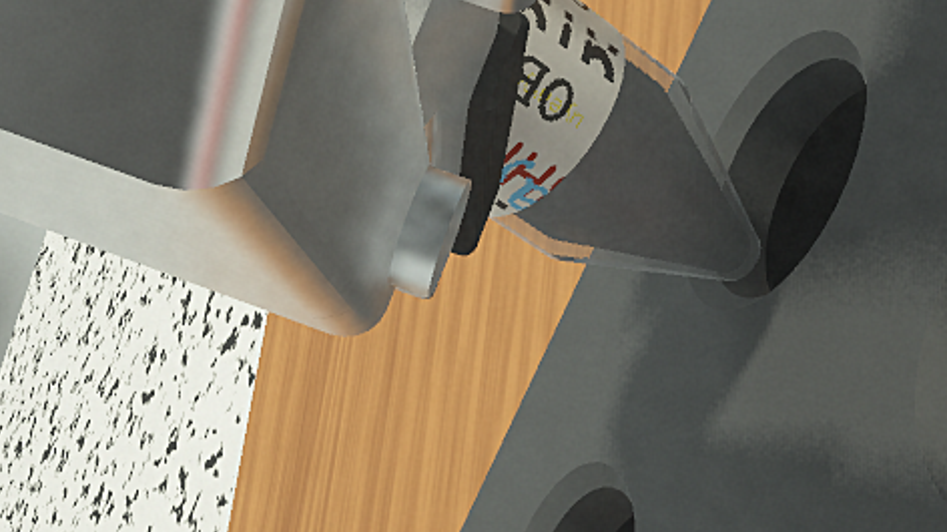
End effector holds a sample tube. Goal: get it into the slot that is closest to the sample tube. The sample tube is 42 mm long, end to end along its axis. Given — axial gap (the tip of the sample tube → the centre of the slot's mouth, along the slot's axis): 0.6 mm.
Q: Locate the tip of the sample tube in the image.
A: (740, 258)
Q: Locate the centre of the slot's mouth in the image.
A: (769, 170)
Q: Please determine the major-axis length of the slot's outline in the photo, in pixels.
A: 260 px
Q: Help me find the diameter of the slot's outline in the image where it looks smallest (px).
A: 119 px
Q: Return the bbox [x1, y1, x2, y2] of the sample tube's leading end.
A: [720, 235, 760, 281]
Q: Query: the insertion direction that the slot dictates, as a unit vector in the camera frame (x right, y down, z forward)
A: [0.90, 0.35, 0.26]
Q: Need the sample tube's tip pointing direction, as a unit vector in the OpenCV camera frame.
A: [0.77, 0.48, 0.43]
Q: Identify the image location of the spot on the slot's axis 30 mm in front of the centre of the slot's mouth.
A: (425, 22)
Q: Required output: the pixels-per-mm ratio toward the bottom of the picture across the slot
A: 12.9
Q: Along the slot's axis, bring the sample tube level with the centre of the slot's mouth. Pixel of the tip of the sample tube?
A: (747, 261)
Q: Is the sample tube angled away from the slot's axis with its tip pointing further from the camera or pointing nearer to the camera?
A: further
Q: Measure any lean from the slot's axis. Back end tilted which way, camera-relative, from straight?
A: Toward the camera.
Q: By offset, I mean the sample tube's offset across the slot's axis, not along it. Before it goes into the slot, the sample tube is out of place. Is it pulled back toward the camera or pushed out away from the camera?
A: Pulled back
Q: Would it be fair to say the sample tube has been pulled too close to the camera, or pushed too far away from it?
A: pulled
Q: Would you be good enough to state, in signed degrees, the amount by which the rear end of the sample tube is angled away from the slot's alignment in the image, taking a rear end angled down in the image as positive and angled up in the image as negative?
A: -11°
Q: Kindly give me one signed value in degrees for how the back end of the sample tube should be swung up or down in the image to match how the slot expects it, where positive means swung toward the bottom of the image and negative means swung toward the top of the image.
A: +11°
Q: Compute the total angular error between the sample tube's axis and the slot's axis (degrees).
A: 14°
